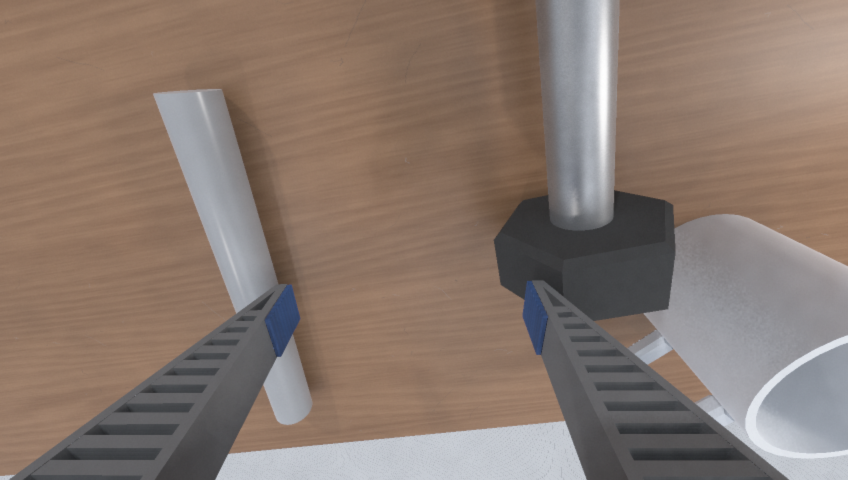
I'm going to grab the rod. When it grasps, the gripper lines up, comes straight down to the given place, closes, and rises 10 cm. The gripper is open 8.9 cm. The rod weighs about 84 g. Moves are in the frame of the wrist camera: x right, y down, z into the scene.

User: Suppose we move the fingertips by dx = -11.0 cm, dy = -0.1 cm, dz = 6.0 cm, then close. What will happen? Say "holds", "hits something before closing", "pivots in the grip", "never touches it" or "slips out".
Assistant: holds

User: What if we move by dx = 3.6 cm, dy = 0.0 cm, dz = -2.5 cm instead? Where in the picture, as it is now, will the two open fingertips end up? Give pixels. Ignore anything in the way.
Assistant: [379, 316] and [663, 312]

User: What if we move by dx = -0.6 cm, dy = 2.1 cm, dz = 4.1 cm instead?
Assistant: [315, 327] and [488, 325]
